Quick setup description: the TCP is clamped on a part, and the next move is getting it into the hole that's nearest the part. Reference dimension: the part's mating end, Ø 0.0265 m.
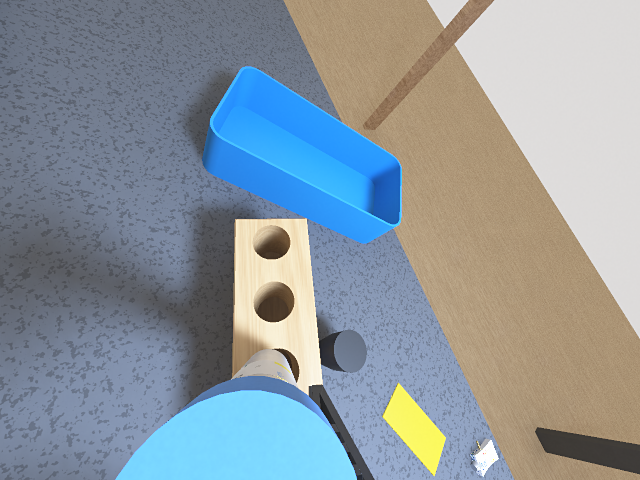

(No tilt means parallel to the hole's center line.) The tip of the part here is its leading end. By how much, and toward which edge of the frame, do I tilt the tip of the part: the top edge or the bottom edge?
4° toward the bottom edge
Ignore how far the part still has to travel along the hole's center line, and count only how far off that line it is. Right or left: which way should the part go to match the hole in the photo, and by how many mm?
Right, 5.9 mm
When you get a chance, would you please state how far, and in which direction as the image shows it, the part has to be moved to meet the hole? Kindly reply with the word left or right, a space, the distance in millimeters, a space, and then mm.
right 5.9 mm
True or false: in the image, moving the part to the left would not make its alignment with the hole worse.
False
